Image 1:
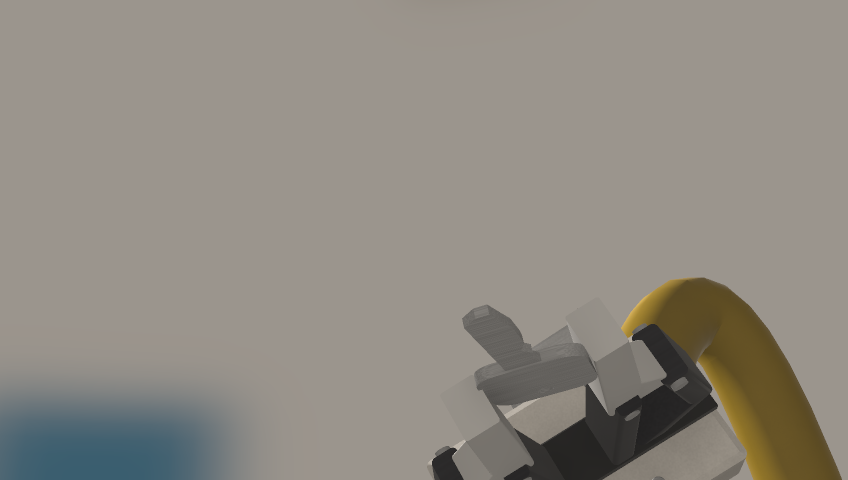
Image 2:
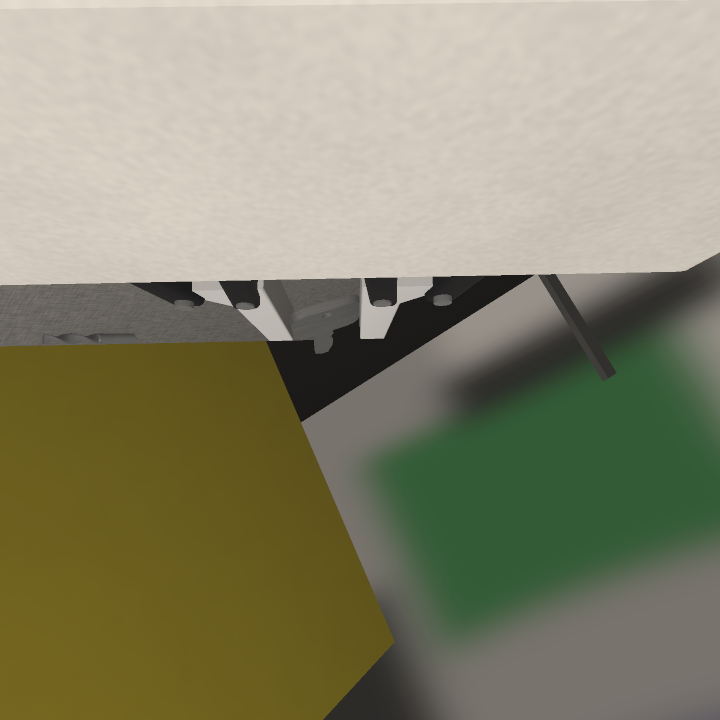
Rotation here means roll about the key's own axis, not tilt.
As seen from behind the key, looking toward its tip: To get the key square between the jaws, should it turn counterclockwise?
No
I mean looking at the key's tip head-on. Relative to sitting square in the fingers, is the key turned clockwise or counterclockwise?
Clockwise
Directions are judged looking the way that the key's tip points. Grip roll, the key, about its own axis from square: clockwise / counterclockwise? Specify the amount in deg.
Counterclockwise, 18 deg
